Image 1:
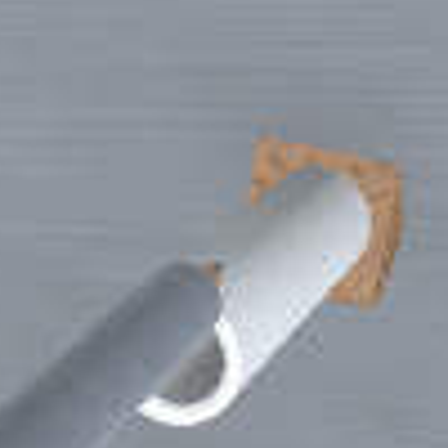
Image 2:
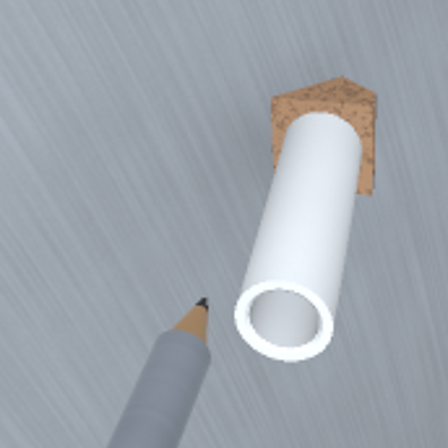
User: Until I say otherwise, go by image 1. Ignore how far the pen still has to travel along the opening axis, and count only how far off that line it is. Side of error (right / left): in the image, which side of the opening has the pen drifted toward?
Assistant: Right
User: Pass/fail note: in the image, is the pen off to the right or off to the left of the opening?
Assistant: Off to the right
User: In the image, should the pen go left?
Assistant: Yes
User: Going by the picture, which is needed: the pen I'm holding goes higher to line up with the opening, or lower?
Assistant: lower
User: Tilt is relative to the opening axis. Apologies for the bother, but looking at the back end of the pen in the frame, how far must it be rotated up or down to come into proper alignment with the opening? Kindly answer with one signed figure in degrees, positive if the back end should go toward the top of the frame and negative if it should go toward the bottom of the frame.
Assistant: -2°
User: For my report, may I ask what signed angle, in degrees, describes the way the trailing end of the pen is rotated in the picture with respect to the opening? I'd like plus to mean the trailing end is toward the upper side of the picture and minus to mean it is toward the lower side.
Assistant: +2°
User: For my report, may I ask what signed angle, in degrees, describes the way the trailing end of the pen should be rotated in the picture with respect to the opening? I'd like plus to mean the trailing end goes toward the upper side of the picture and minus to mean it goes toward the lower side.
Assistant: -2°
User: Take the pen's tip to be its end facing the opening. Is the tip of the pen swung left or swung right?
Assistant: It's swung left.
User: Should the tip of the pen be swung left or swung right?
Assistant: It should be swung right.
